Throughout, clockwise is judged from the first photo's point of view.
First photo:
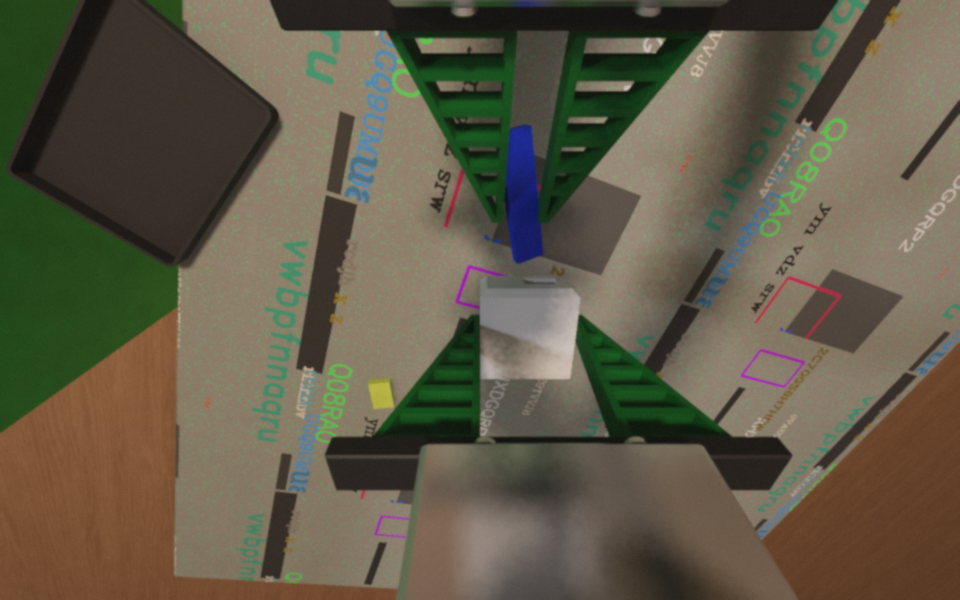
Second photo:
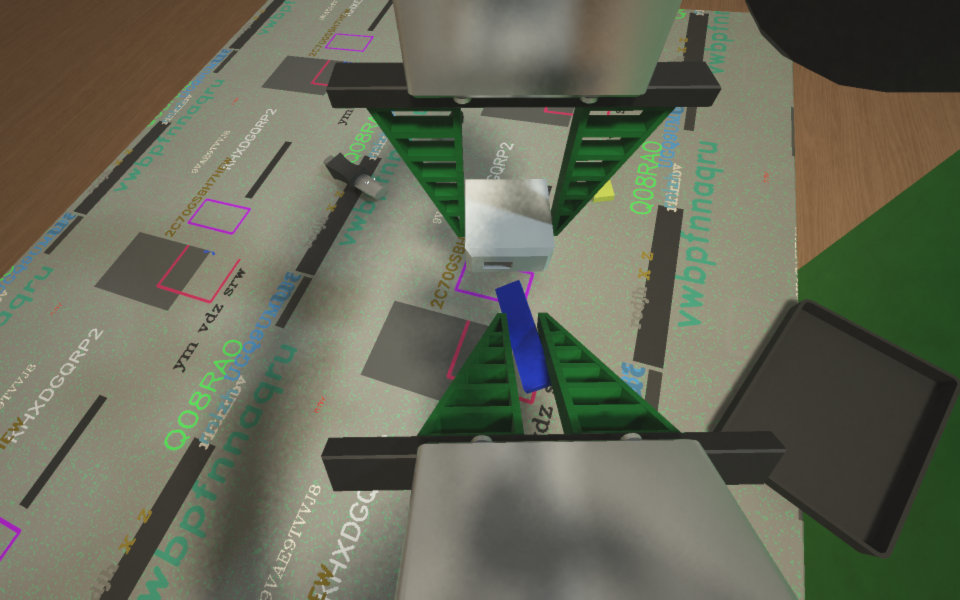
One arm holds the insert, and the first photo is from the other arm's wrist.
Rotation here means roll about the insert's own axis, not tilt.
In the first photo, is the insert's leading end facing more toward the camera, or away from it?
away

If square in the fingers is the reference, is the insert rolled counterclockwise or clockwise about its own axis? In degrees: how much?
counterclockwise, 21°
